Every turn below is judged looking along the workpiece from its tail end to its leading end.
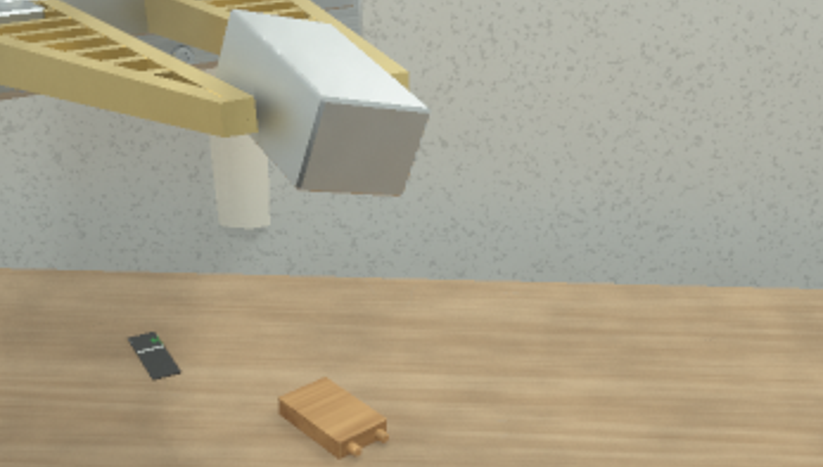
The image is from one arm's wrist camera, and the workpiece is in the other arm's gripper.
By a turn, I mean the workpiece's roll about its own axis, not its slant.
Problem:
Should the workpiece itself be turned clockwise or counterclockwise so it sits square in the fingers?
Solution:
Clockwise

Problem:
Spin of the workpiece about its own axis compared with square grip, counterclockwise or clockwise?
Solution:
Counterclockwise
